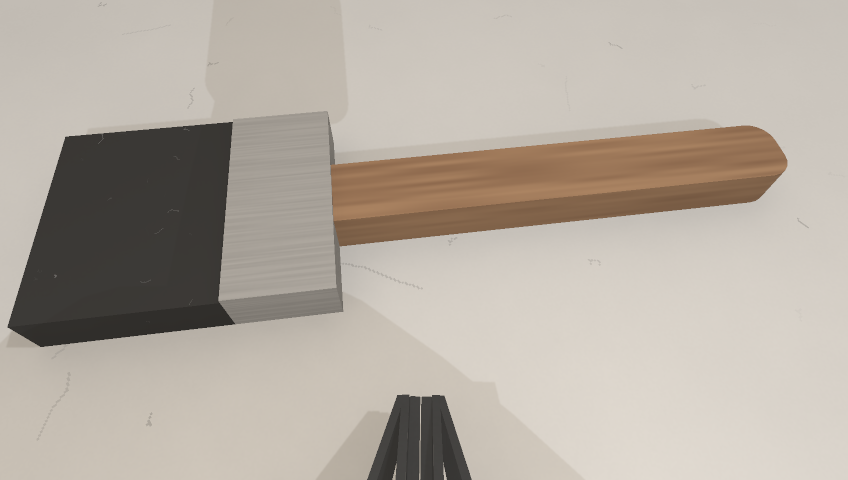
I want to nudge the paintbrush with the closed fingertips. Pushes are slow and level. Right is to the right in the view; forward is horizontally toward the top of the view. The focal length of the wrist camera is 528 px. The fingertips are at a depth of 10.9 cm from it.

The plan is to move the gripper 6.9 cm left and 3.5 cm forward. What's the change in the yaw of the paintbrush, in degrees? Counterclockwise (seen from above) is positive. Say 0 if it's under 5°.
-9

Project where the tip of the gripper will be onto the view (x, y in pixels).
(133, 260)

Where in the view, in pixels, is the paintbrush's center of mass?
(339, 204)

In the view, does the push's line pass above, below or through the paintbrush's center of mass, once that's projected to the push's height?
Below it
